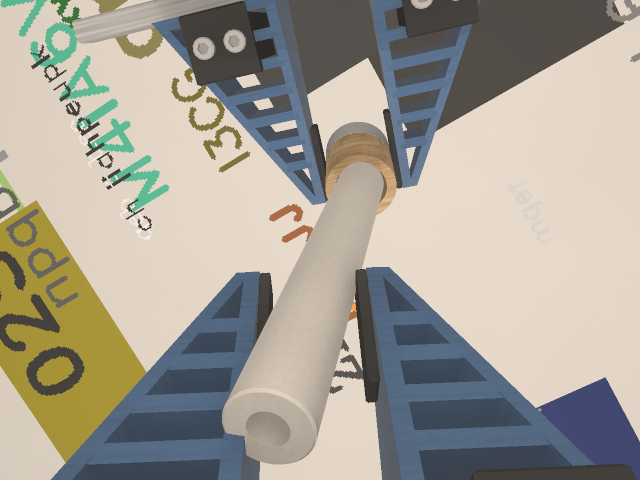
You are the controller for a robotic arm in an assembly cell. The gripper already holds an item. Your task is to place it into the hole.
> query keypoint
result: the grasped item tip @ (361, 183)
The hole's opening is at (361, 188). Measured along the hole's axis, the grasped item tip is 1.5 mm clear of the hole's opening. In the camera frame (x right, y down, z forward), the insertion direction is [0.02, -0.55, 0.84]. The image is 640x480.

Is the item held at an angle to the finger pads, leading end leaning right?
yes
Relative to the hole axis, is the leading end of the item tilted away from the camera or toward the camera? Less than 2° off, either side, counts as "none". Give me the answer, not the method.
away
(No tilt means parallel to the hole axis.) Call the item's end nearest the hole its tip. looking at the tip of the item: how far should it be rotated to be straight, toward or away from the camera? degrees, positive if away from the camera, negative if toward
-9°
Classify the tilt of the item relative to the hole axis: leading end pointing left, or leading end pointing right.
right
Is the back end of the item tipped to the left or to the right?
left
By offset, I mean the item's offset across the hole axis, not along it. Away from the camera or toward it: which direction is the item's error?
Toward the camera.
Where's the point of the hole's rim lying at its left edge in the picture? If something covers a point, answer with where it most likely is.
(335, 190)
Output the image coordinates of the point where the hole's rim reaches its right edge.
(386, 185)
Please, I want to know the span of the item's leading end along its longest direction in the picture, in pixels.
45 px
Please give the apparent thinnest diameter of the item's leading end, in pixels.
42 px
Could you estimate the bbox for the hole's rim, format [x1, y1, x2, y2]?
[335, 164, 386, 210]
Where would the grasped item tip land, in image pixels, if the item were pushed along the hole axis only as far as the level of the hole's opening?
(360, 181)
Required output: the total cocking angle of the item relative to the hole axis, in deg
13°
